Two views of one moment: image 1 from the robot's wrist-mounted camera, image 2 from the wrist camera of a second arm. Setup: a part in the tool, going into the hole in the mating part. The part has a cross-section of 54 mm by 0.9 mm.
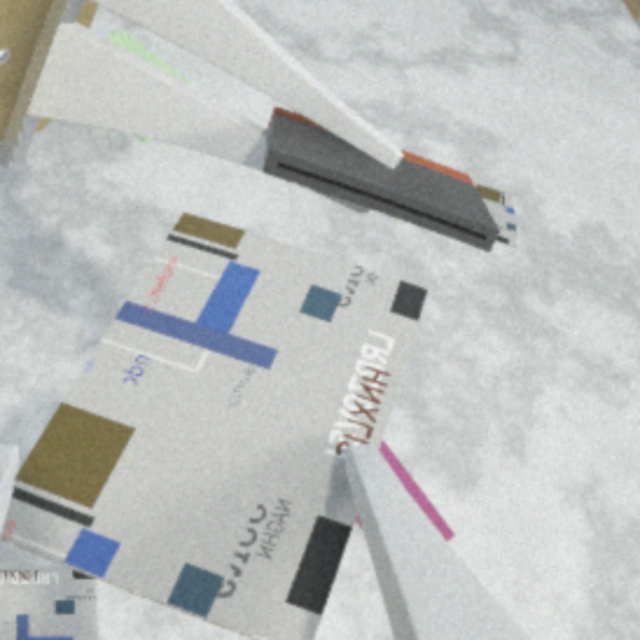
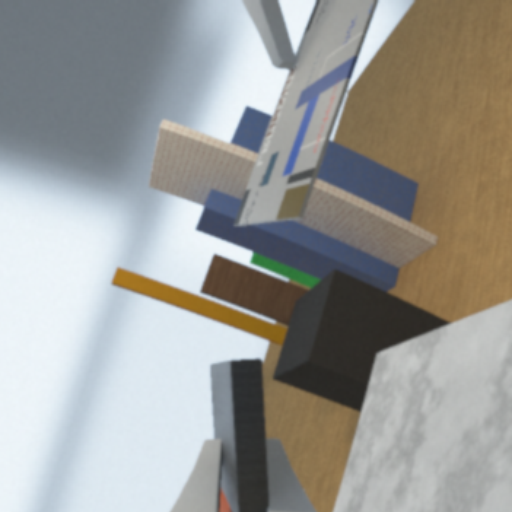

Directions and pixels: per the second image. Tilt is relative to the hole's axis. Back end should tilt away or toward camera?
away
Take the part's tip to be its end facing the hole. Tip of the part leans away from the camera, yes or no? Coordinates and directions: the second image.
Yes
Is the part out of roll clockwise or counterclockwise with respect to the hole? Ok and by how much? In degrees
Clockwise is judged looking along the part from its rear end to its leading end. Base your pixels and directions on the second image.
Counterclockwise, 8.0°
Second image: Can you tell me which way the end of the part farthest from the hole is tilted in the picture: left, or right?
Right
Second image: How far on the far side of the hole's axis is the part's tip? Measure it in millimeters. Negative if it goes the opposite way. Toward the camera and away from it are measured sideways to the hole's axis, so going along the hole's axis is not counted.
-17
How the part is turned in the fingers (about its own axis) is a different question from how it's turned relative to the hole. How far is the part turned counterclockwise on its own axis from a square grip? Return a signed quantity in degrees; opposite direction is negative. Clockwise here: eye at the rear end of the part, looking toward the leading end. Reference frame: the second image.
-3.3
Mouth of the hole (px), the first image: (384, 200)
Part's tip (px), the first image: (304, 249)
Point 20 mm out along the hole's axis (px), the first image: (392, 230)
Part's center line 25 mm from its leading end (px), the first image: (267, 327)
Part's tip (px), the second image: (261, 222)
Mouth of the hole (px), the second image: (230, 361)
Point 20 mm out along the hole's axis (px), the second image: (226, 284)
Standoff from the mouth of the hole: 32 mm
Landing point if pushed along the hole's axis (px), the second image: (268, 358)
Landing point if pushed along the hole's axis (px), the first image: (303, 200)
